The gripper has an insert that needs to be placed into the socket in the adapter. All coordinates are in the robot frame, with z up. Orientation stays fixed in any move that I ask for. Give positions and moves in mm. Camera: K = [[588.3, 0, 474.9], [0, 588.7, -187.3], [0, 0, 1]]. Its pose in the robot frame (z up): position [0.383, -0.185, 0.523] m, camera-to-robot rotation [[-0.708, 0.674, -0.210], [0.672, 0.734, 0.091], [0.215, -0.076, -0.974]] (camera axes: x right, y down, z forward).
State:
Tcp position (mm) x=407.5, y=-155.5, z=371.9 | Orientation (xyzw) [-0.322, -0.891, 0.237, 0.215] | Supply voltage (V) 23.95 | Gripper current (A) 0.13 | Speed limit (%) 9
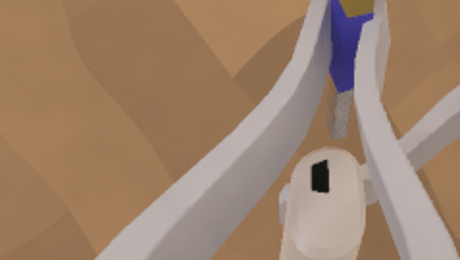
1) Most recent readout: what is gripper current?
0.13 A

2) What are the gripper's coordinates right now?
x=407.5, y=-155.5, z=371.9

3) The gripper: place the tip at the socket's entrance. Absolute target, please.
x=416.0, y=-151.3, z=377.0

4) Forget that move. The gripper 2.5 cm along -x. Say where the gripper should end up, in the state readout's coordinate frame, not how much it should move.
x=382.5, y=-155.5, z=371.9
